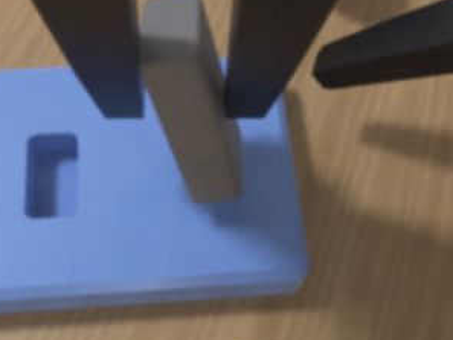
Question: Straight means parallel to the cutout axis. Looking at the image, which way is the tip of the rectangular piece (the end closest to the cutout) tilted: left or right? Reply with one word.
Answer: right
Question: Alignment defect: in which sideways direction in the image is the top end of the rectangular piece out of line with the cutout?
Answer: Left
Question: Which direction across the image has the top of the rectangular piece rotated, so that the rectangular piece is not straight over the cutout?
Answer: Left
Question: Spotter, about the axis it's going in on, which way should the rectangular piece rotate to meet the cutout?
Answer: Counterclockwise
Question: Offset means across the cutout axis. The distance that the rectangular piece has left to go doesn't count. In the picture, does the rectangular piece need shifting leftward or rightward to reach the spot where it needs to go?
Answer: It needs shifting leftward.
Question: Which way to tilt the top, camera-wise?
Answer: Toward the camera.
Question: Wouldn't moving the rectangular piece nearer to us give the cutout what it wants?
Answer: No
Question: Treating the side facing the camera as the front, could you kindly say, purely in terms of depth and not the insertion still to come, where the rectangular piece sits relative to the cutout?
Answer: In front of it
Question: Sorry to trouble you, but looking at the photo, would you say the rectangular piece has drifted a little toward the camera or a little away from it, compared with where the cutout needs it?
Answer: toward
